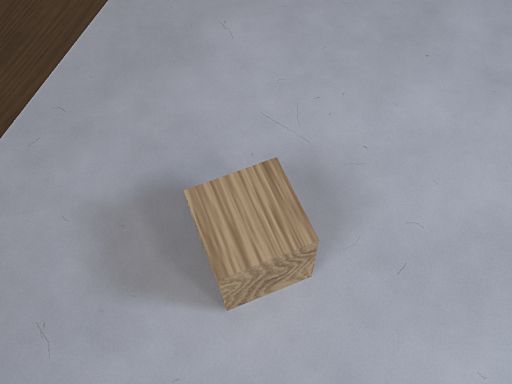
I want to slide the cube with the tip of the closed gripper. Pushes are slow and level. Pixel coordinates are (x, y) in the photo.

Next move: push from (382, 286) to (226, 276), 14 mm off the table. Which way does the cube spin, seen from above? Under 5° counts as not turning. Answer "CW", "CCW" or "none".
CW
